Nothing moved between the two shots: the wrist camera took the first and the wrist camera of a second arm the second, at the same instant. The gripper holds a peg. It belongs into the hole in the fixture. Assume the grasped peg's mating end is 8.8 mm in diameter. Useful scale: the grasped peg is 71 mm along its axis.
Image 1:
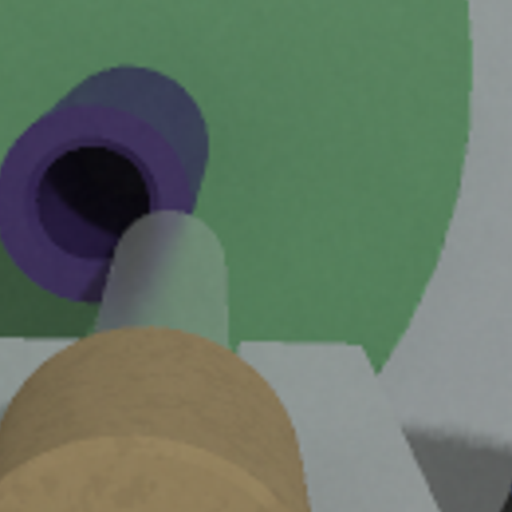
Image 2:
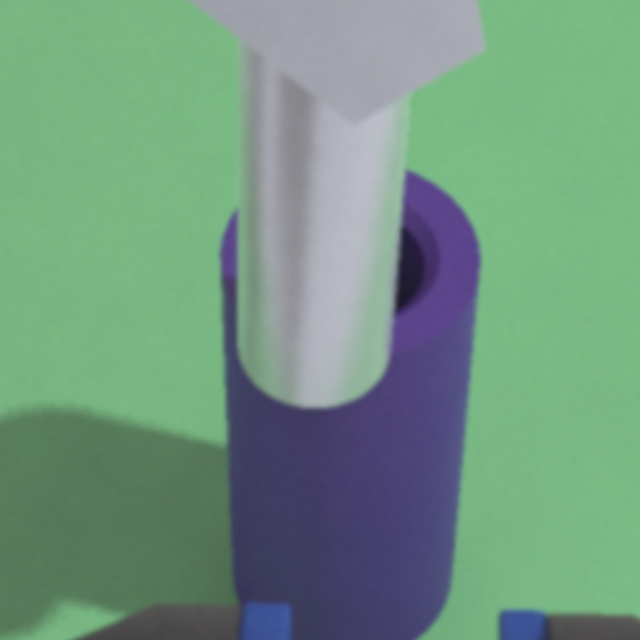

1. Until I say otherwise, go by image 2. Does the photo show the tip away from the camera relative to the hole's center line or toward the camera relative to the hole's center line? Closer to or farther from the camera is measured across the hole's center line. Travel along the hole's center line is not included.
Toward

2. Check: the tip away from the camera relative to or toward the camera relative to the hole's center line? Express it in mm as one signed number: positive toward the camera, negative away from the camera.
+7.4

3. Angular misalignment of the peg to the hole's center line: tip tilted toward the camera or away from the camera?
Away

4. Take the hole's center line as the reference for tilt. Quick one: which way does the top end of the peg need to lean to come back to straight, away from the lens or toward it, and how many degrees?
Away from the lens, 2.1°
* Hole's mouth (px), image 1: (91, 204)
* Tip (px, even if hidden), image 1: (169, 264)
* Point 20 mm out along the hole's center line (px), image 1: (60, 254)
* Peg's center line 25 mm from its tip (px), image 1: (161, 341)
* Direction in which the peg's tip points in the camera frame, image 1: [-0.04, -0.10, 0.99]
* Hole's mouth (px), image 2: (350, 256)
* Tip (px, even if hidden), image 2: (314, 350)
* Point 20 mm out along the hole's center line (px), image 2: (356, 16)
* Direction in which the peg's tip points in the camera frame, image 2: [-0.06, 0.55, 0.83]
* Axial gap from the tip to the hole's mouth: 0.3 mm
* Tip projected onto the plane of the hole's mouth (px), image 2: (314, 353)
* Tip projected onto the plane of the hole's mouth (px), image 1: (169, 264)
